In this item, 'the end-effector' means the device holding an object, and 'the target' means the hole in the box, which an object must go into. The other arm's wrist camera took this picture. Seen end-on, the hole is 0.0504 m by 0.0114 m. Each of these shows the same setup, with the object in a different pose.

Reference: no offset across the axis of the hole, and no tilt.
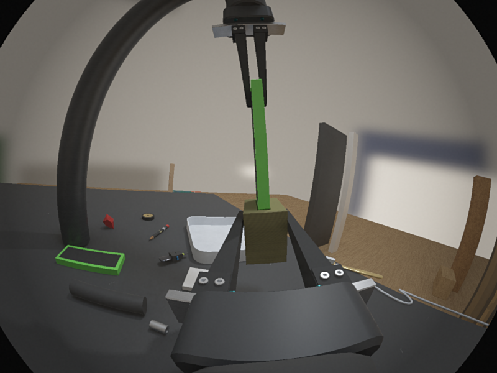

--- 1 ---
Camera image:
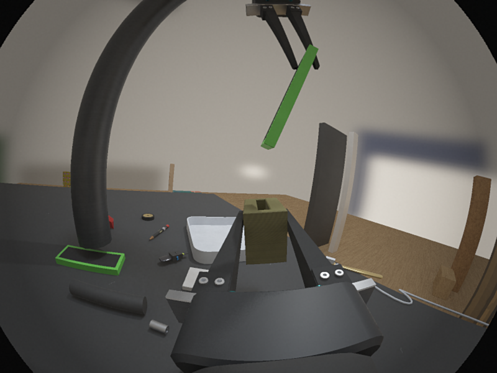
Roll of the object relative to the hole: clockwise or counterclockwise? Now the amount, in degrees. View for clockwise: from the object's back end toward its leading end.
0.0 degrees

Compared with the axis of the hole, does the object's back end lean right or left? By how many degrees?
right, 28.0 degrees

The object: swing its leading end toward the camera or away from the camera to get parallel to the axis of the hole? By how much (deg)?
toward, 0.6 degrees
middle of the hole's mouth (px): [262, 203]
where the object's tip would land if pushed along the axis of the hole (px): [268, 203]
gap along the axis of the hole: 58.8 mm

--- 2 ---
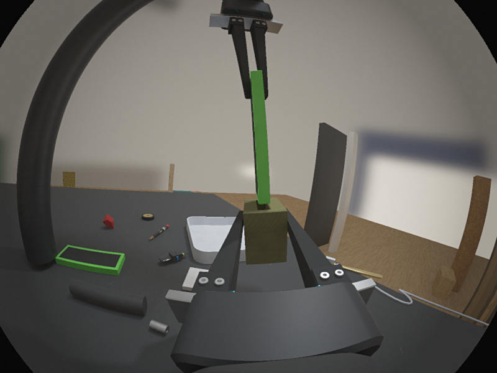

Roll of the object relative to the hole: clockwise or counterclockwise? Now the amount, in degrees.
counterclockwise, 0.5 degrees

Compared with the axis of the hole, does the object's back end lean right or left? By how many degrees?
right, 0.1 degrees

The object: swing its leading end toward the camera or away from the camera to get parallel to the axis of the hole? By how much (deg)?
toward, 2.1 degrees
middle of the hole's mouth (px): [262, 203]
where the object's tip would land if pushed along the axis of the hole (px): [262, 204]
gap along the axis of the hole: 6.7 mm

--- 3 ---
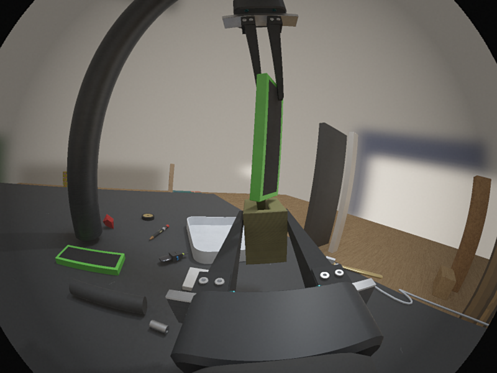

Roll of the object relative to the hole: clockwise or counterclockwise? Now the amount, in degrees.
clockwise, 28.8 degrees

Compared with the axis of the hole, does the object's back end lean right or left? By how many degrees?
right, 6.7 degrees
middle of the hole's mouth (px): [262, 203]
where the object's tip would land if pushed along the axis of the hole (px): [265, 203]
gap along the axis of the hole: 6.6 mm

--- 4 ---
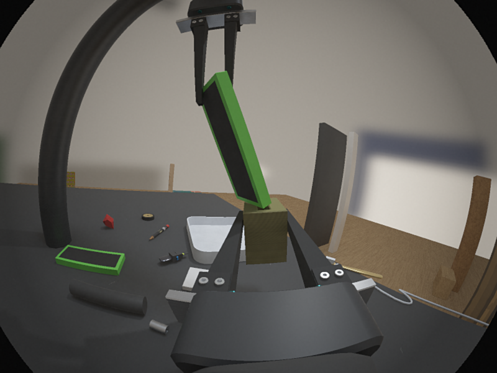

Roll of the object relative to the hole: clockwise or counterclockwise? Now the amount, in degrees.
counterclockwise, 31.7 degrees

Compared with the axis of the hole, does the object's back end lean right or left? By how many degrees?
left, 14.9 degrees

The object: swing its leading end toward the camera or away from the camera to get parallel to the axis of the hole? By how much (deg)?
toward, 14.1 degrees
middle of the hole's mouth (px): [262, 203]
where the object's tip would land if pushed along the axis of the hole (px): [252, 204]
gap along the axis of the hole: 4.1 mm

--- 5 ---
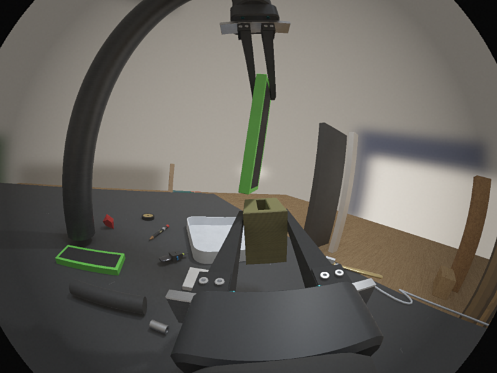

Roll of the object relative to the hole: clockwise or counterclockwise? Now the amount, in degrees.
clockwise, 13.1 degrees

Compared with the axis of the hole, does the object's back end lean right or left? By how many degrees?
right, 11.7 degrees
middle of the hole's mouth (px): [262, 203]
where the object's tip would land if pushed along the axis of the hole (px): [249, 202]
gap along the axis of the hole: 13.0 mm

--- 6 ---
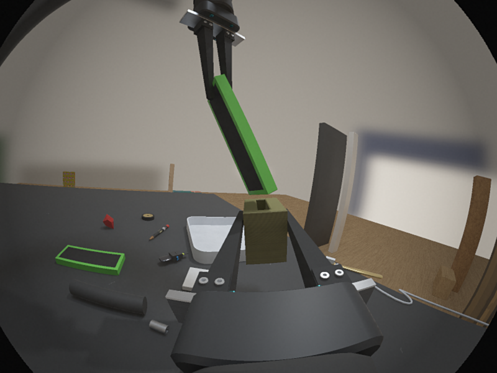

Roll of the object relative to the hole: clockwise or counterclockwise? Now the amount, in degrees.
counterclockwise, 22.3 degrees

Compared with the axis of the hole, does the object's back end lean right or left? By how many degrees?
left, 20.7 degrees
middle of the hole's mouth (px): [262, 203]
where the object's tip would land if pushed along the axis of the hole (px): [262, 204]
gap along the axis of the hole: 12.3 mm

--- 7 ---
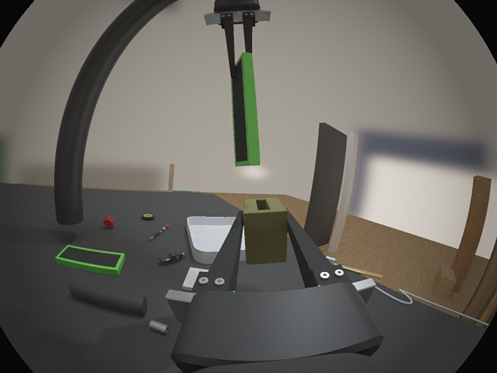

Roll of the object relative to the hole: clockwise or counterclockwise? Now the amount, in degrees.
counterclockwise, 20.6 degrees

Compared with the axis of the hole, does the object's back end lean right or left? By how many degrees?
0.0 degrees

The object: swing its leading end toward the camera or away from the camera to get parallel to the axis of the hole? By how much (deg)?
0.0 degrees
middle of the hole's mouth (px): [262, 203]
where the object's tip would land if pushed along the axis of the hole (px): [248, 203]
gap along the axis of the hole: 40.4 mm
